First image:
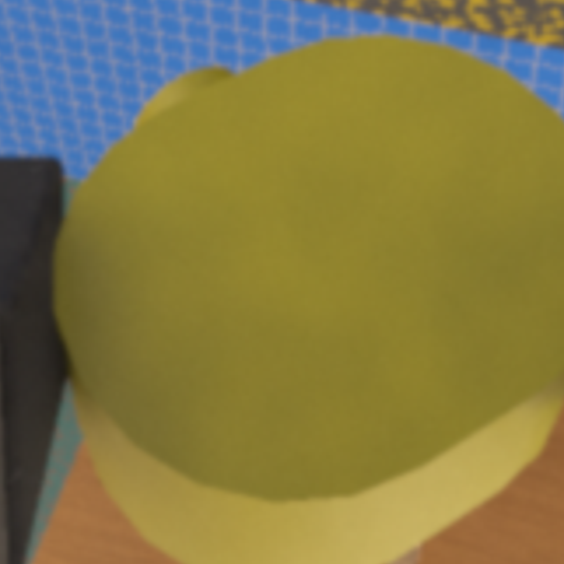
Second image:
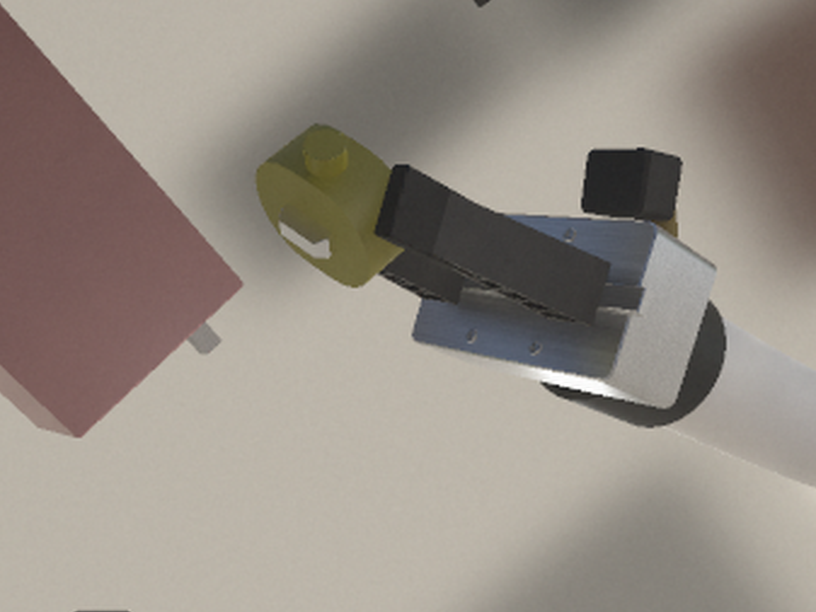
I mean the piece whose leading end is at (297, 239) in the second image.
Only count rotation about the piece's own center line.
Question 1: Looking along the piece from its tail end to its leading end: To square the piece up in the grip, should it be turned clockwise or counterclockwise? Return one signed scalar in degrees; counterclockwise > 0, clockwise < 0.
-32

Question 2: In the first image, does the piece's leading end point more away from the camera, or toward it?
Away

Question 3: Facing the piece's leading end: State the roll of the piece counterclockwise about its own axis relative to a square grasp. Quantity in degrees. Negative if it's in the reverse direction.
-32

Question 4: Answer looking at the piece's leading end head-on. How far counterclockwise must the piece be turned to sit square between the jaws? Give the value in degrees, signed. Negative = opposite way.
32
